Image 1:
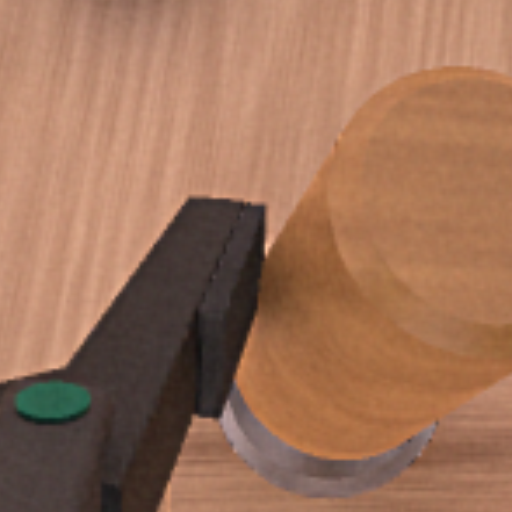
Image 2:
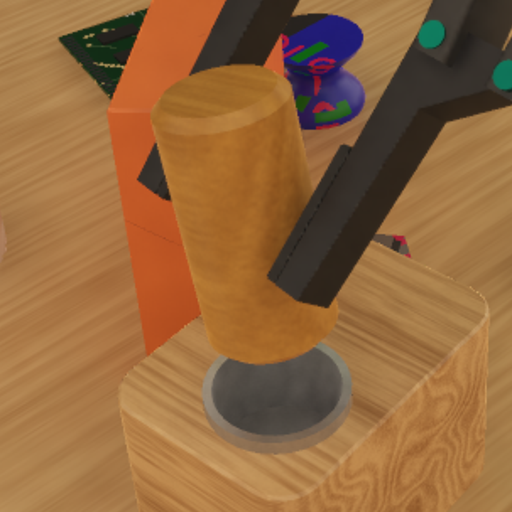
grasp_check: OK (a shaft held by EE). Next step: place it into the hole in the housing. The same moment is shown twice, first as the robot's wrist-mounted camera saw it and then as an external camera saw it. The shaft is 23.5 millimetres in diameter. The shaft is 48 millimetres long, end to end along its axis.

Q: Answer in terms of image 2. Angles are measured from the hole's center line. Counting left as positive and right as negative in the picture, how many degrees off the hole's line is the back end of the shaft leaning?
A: 7°

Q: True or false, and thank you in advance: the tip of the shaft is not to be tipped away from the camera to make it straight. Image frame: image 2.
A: False

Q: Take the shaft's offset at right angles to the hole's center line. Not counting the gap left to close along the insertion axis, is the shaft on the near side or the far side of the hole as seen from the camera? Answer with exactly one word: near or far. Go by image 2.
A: far

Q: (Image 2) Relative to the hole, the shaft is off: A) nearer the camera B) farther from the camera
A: B
